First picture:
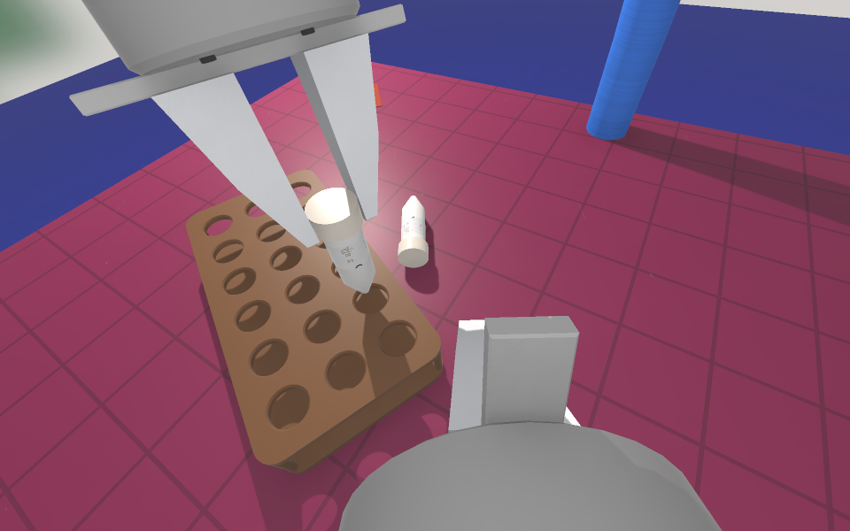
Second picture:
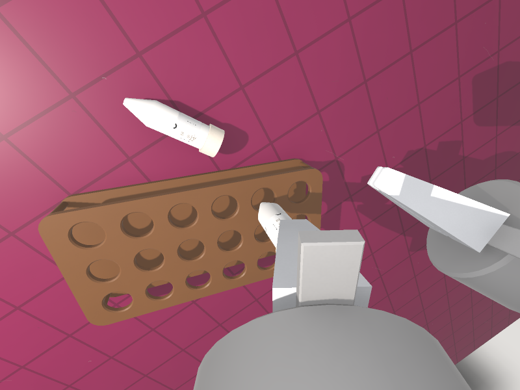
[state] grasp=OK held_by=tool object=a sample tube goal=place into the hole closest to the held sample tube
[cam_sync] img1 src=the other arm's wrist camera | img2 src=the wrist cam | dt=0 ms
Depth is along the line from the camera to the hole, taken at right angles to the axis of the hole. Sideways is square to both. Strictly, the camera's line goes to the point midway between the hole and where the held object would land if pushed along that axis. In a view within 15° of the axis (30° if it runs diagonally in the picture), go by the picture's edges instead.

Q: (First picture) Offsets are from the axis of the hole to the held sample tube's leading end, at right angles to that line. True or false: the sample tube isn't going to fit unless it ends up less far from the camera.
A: True
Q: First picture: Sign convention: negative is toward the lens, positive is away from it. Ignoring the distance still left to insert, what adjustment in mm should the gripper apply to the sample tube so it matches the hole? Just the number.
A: -3.1
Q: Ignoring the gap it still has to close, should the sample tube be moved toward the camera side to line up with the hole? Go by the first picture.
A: Yes
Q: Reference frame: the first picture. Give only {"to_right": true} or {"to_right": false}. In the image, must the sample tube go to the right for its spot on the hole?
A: {"to_right": true}
